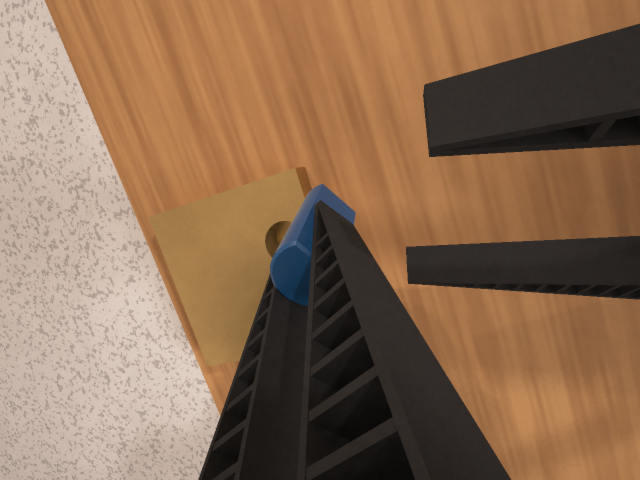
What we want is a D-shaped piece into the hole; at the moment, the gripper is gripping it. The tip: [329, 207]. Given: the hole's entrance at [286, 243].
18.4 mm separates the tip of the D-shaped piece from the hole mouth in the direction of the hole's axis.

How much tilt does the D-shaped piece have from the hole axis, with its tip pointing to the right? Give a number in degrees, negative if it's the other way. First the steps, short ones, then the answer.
Tip at [329, 207]
30 mm back along its center line: [317, 244]
If it were straight, that would be at [309, 222]
The difference has a component of 7.7 px to the right
At about 3.4 px/mm, that's 7.7 / 3.4 = 2.3 mm
Its rear end leans asin(2.3 / 30) = 4° that way, so its tip points to the left
=> -4
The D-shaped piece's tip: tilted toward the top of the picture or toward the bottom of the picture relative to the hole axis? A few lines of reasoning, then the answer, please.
Tip at [329, 207]
30 mm back along its center line: [317, 244]
If it were straight, that would be at [309, 222]
The difference has a component of 22.4 px toward the bottom of the picture
At about 3.42 px/mm, that's 22.4 / 3.42 = 6.5 mm
Its rear end leans asin(6.5 / 30) = 13° that way, so its tip points toward the top of the picture
=> Up
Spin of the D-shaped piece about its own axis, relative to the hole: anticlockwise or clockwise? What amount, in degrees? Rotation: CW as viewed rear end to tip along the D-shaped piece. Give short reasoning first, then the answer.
Across its tip, its midline runs from [311, 192] to [347, 223]
Matched to the hole, that would run from [321, 185] to [337, 228]
So it's rolled about 30° anticlockwise
=> Anticlockwise, 30°
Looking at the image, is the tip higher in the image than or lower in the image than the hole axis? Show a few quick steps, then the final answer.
Tip at [329, 207], hole at [286, 243]
Gap along the axis ≈ 18.4 mm
Pushed straight in, it lands at [338, 201]
Its miss has a component of 43.6 px toward the top of the picture
Scale that way ≈ 2.29 px/mm
Offset = 43.6 / 2.29 = 19.0 mm
=> Higher
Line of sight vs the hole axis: 23°
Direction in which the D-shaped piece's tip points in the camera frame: [0.14, -0.44, 0.89]
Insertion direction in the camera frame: [0.22, -0.23, 0.95]
